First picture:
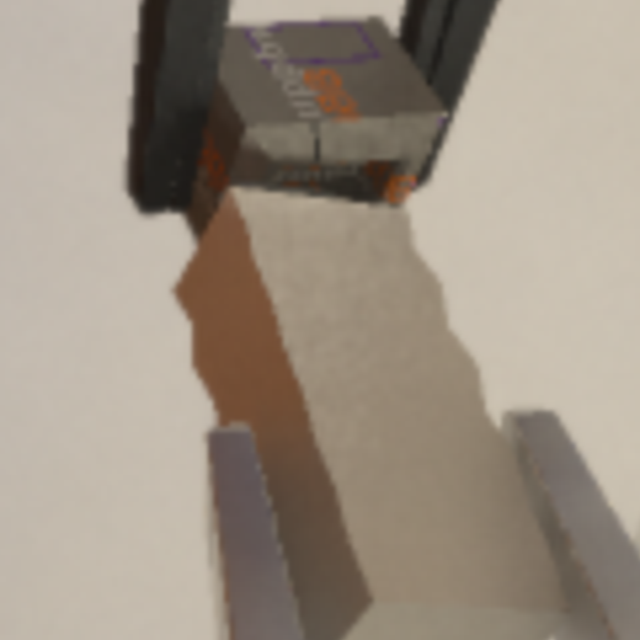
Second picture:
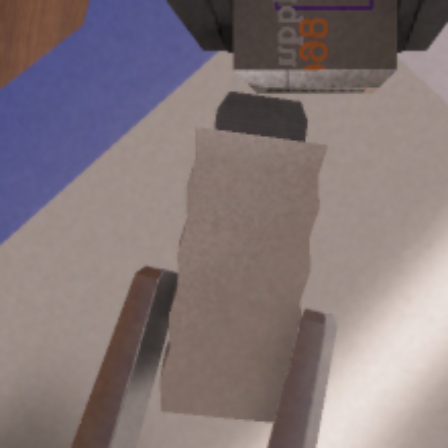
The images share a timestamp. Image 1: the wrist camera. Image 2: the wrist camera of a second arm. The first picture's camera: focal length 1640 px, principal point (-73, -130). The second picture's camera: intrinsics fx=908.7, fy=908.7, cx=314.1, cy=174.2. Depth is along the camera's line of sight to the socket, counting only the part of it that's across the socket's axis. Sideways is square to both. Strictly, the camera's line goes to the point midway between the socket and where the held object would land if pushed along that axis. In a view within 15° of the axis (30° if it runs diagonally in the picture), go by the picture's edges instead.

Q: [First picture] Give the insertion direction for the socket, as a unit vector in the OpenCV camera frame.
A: [-0.25, -0.59, 0.77]

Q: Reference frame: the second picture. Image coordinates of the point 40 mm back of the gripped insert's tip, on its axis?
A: (225, 370)

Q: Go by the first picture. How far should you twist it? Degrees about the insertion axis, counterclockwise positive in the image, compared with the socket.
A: +7

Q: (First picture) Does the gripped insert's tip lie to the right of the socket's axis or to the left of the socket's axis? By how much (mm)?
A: Left, 5.7 mm

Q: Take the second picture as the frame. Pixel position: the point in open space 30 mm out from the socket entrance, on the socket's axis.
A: (315, 297)

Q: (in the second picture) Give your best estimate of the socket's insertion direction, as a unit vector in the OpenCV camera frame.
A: [0.00, -1.00, -0.03]

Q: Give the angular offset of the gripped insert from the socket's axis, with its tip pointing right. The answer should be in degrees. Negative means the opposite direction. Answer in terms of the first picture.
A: 7

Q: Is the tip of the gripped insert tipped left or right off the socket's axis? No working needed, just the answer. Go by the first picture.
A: Right

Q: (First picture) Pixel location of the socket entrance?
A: (333, 195)

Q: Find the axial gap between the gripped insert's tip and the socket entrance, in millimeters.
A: 0.9 mm

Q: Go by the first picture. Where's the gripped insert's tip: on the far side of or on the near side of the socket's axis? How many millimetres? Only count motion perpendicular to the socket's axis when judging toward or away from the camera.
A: Near side, 4.5 mm

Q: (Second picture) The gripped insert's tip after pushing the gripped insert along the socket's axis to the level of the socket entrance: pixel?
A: (264, 90)

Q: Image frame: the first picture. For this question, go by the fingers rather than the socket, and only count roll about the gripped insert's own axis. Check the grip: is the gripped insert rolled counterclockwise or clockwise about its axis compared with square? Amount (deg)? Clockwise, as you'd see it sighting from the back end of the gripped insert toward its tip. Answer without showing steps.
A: Clockwise, 20°

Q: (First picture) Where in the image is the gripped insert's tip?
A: (272, 205)

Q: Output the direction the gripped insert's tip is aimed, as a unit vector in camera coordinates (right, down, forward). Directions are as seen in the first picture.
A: [-0.11, -0.59, 0.80]

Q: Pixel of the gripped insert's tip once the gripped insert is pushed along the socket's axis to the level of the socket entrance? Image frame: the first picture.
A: (268, 198)

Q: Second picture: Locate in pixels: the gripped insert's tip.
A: (264, 96)

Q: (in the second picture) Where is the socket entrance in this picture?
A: (314, 90)

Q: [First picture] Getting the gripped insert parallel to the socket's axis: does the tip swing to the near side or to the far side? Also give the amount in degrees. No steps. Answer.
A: Near side, 4°

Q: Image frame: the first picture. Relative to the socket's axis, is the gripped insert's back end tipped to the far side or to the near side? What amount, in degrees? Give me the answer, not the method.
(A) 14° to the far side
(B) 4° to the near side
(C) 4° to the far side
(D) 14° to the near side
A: B

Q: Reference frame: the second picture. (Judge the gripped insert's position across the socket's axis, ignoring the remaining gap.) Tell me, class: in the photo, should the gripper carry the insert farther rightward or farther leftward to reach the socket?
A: It should carry it farther rightward.

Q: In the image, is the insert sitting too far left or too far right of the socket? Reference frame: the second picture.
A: Left
